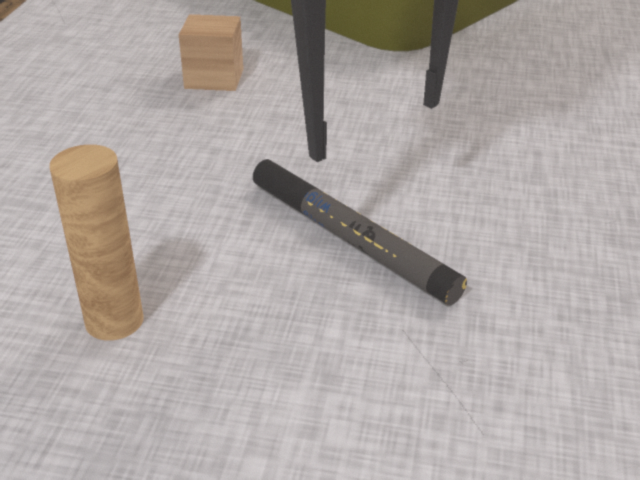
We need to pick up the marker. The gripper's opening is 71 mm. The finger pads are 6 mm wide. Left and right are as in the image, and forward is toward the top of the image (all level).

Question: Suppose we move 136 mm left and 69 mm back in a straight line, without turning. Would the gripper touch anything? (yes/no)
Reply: yes
